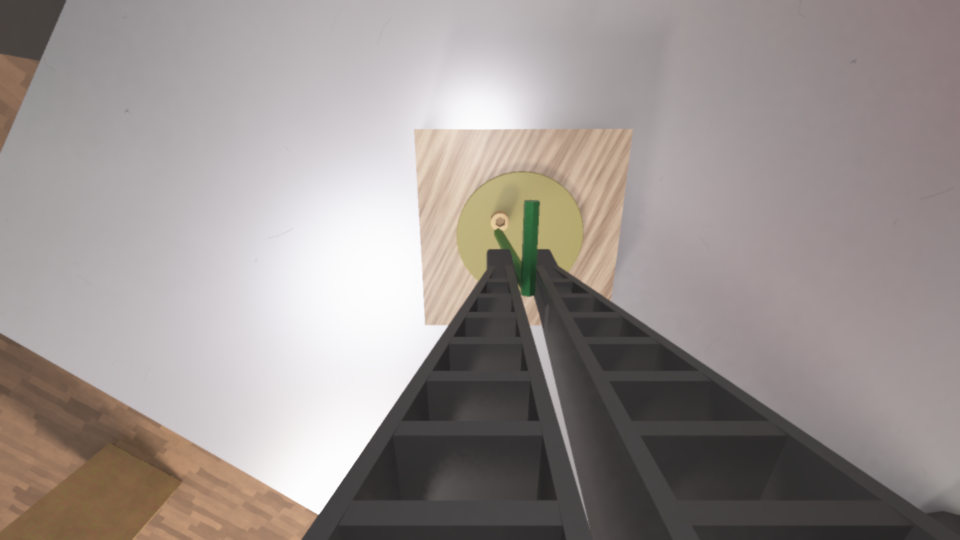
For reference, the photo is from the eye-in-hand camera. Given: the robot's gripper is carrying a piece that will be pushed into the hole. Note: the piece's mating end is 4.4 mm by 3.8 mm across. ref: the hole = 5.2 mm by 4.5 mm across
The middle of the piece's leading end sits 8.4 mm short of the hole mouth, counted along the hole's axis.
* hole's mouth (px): (500, 222)
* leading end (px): (498, 232)
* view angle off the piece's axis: 15°
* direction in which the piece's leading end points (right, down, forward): [-0.08, -0.32, 0.94]
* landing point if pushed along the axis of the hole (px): (497, 228)
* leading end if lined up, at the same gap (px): (501, 226)
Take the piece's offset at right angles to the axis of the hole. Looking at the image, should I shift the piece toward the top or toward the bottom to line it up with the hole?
Shift it toward the top of the image.
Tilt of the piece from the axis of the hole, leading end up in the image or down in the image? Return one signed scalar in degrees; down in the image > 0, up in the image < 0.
0
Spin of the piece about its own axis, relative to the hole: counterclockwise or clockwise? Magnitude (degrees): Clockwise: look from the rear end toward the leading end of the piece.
0°
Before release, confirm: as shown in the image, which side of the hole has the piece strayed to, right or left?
Left
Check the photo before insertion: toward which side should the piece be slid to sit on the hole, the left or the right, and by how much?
The right, 1.3 mm
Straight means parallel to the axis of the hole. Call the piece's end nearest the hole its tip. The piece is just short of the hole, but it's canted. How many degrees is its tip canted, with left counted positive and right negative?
+4°
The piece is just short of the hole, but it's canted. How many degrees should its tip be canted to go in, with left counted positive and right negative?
-4°
